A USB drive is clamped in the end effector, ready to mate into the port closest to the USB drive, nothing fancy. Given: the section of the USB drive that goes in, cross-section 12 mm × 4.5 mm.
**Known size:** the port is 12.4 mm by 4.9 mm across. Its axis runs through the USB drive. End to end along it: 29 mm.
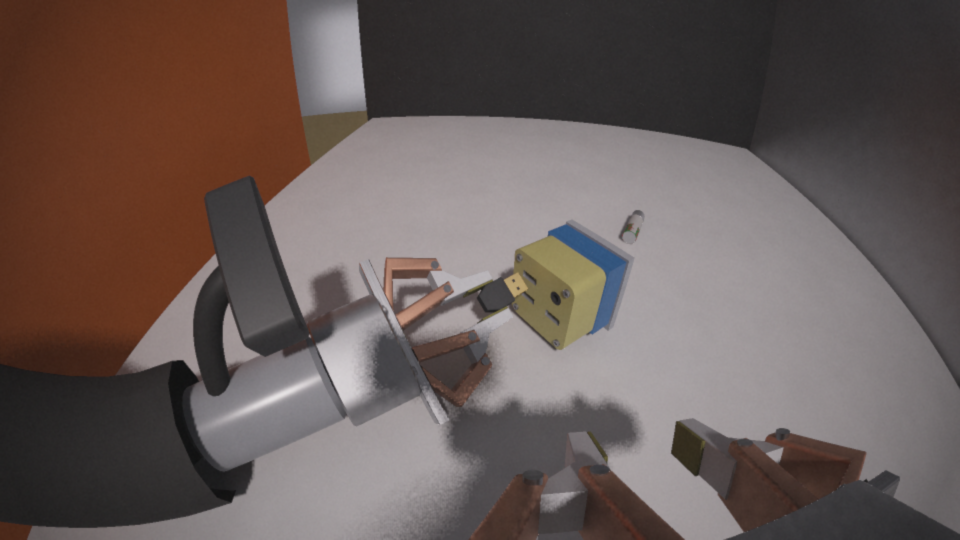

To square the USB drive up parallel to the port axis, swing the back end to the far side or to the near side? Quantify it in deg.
5° to the near side

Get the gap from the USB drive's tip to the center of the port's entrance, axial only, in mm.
6.0

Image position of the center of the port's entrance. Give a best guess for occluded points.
(529, 277)

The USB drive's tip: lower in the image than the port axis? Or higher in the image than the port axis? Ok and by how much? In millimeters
0.0 mm

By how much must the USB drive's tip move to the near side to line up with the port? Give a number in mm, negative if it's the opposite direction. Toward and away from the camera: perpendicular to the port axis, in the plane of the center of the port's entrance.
0.0

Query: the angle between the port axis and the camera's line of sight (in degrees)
57

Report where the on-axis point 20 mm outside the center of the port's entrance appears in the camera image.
(503, 290)

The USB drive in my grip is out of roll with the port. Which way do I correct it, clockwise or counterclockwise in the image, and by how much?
Counterclockwise, by 35°.

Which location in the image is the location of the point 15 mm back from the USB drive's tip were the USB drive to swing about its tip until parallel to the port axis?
(502, 290)

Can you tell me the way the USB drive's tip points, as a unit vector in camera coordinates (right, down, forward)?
[0.82, -0.43, 0.37]

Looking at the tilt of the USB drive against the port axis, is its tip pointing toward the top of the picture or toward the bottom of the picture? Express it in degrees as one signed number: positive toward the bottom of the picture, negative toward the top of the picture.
-4

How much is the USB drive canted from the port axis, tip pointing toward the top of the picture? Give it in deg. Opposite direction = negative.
4

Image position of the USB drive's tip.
(522, 281)

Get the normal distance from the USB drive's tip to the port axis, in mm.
0.0
